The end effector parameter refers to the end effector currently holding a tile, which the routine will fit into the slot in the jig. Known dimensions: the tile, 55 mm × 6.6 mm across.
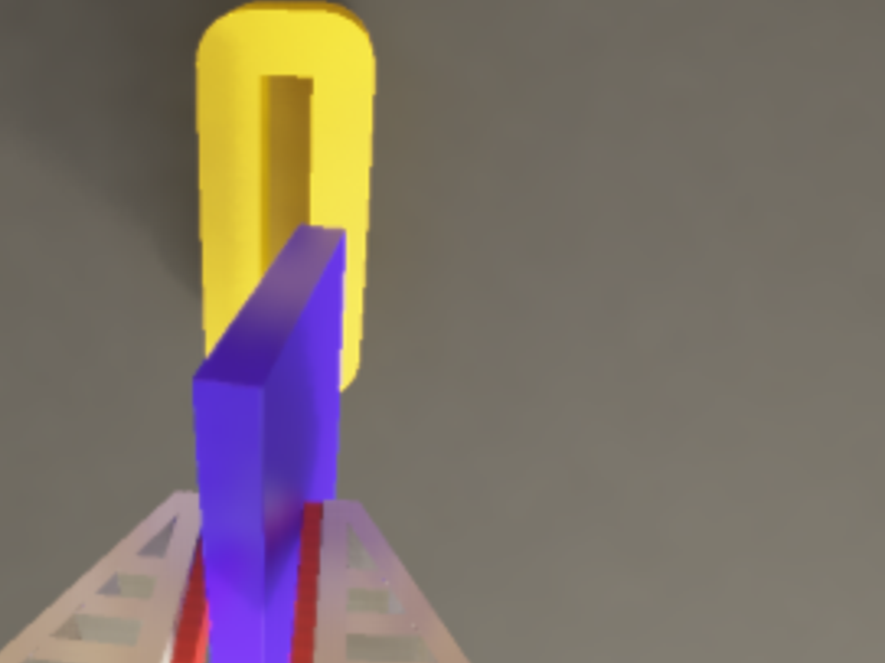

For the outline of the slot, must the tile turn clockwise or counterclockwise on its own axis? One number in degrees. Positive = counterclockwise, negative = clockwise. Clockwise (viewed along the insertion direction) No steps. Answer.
-0.5
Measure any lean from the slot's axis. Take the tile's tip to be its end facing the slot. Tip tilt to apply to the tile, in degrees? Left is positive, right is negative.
+9.5°
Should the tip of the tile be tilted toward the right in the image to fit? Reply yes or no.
no
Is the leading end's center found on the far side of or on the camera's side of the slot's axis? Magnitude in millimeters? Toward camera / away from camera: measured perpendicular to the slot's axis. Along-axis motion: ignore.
14.1 mm to the far side
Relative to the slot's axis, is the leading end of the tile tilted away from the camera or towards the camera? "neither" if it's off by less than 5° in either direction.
neither
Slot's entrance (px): (284, 235)
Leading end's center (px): (318, 398)
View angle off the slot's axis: 20.9°
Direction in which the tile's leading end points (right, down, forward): [0.25, -0.48, 0.84]
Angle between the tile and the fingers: 9.4°
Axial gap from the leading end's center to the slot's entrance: 30.1 mm
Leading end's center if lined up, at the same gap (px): (269, 308)
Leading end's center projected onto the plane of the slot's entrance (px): (324, 312)
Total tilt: 9.5°
